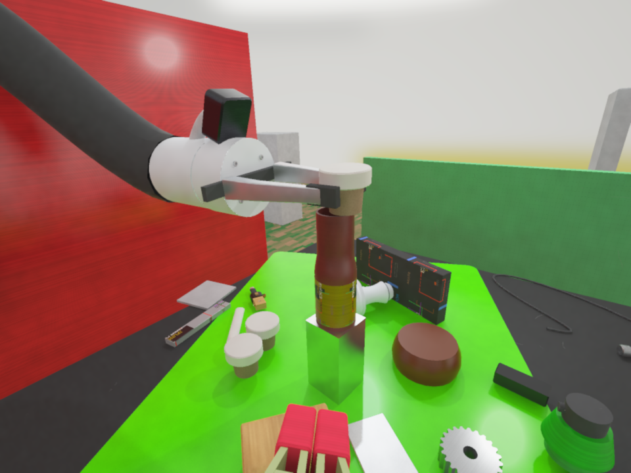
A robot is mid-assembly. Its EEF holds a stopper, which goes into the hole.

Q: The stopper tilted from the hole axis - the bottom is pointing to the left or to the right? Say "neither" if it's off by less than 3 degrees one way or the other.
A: neither
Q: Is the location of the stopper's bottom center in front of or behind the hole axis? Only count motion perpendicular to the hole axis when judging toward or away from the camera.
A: In front
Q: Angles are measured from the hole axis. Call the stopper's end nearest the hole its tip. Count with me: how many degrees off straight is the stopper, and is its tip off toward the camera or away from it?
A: 2.8 degrees, away from the camera.
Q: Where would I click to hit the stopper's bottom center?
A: (345, 210)
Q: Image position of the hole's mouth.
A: (335, 211)
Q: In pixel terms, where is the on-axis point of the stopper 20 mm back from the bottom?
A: (345, 186)
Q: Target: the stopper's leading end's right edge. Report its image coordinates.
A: (361, 210)
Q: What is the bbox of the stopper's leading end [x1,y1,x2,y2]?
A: [329, 205, 361, 215]
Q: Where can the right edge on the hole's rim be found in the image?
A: (352, 210)
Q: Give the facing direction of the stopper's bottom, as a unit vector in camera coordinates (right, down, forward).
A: [0.05, 0.92, 0.40]
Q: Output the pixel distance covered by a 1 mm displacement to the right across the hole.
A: 1.2
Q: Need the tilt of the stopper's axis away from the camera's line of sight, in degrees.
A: 71.0
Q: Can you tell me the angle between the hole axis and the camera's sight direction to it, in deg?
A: 73.7
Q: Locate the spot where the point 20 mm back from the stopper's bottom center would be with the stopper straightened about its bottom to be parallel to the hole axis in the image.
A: (345, 185)
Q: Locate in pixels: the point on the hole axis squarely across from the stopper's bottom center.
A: (335, 207)
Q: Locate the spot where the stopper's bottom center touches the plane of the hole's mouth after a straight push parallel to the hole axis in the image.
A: (345, 214)
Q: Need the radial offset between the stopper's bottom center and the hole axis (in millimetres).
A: 12.8
